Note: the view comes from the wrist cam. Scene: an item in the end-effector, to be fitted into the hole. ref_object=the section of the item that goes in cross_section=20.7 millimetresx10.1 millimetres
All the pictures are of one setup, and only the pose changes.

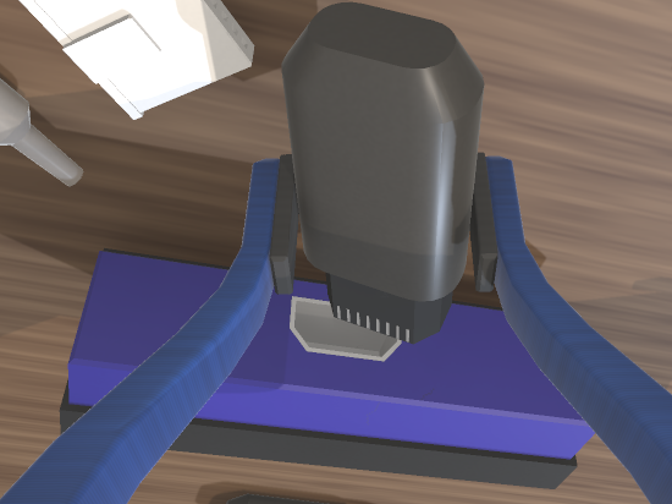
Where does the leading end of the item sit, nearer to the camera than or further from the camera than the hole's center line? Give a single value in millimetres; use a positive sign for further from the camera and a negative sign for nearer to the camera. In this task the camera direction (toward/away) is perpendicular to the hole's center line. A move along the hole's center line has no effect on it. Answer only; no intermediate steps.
-12.0
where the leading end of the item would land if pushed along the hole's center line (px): (349, 386)
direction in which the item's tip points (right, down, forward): [-0.01, 0.67, 0.74]

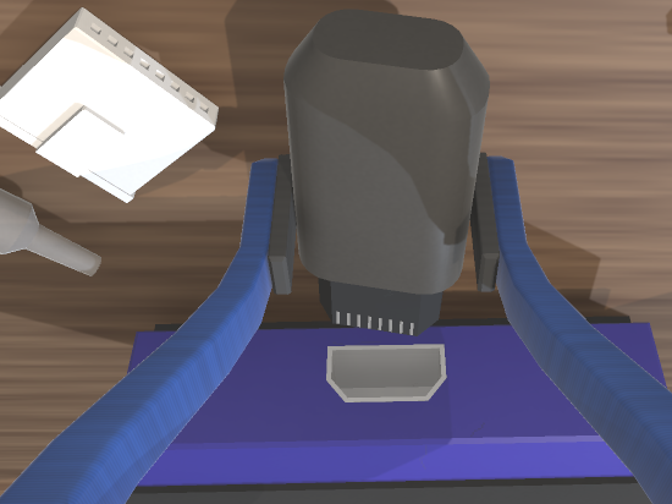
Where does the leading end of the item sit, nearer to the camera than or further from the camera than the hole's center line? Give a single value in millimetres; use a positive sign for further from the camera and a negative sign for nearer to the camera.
-1.8
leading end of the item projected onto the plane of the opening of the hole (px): (381, 381)
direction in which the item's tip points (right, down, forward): [-0.04, 0.65, 0.76]

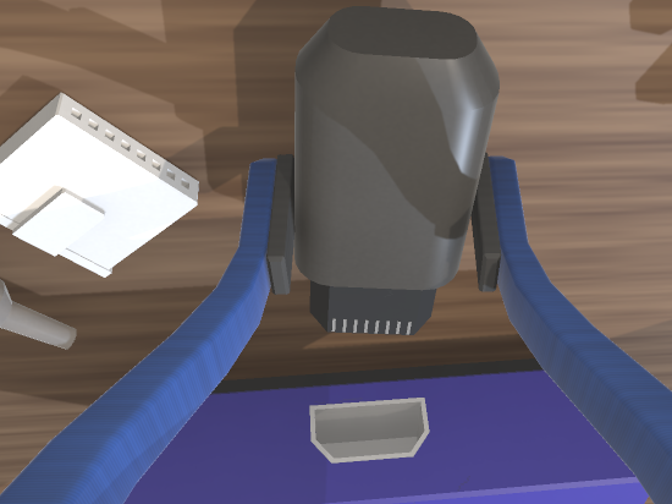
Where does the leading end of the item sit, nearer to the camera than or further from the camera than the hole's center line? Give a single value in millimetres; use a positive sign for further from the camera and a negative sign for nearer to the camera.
4.3
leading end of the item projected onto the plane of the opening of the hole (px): (369, 410)
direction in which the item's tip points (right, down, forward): [-0.10, 0.68, 0.73]

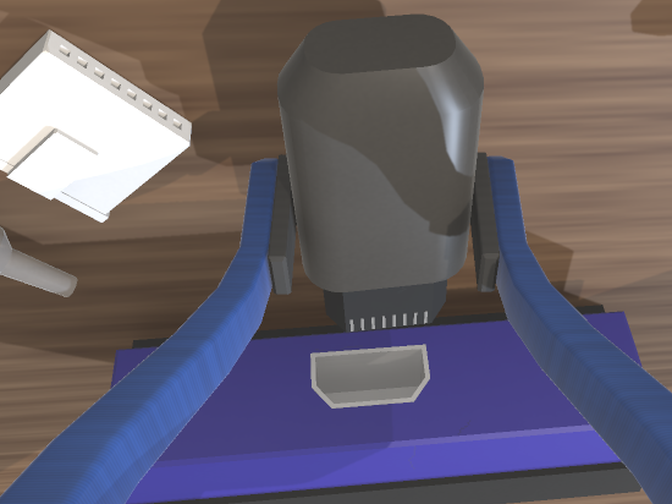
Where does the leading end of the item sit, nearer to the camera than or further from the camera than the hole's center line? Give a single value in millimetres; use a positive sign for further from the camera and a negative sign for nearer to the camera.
-1.3
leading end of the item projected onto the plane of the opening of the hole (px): (386, 381)
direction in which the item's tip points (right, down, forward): [0.00, 0.63, 0.77]

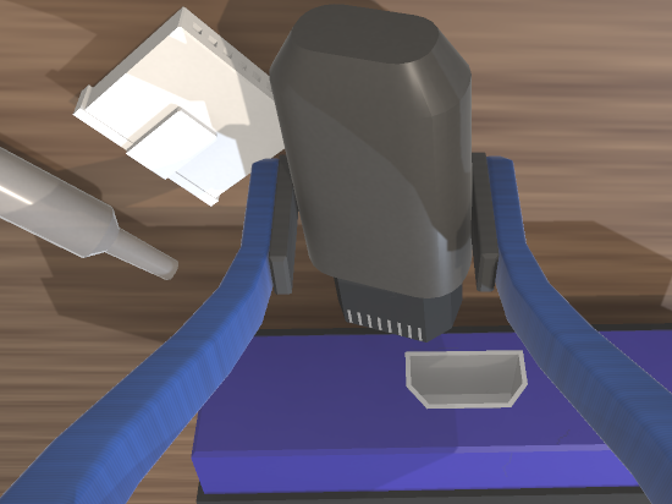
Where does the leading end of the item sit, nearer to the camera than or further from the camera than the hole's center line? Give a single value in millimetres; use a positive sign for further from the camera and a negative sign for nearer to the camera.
-2.2
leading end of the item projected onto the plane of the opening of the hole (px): (395, 383)
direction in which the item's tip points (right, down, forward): [0.06, 0.67, 0.74]

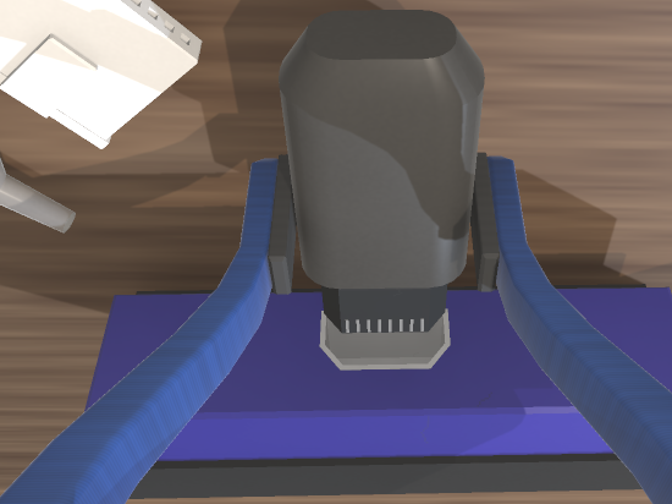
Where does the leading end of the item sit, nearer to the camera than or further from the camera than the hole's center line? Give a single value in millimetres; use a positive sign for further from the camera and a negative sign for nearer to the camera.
0.0
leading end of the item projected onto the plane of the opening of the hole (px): (385, 338)
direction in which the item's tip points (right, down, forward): [-0.01, 0.67, 0.74]

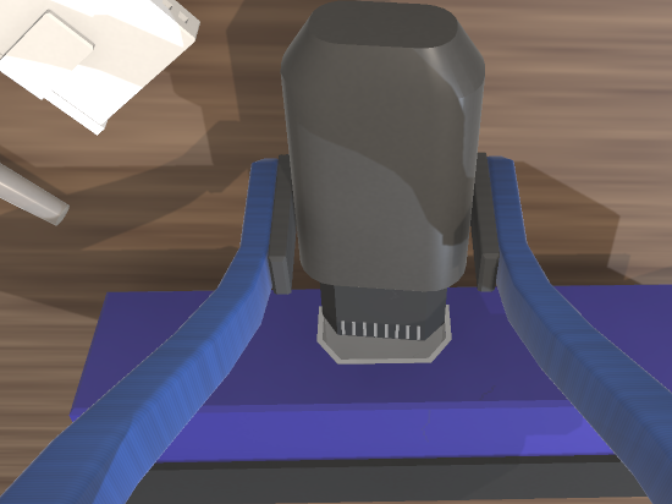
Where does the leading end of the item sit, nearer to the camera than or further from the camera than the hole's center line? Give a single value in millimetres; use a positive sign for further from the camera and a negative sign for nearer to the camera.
-0.1
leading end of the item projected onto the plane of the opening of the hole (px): (384, 334)
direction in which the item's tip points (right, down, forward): [-0.01, 0.71, 0.70]

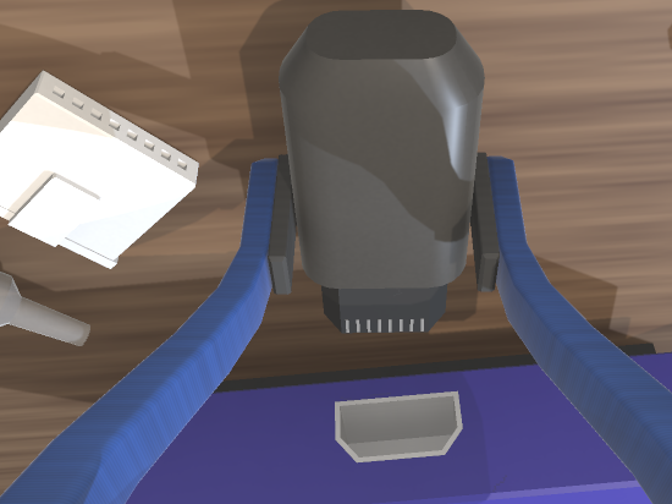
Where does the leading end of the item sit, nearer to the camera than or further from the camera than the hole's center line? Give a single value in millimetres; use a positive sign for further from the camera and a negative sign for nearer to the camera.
9.8
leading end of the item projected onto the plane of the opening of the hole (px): (393, 381)
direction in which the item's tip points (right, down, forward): [-0.01, 0.67, 0.74]
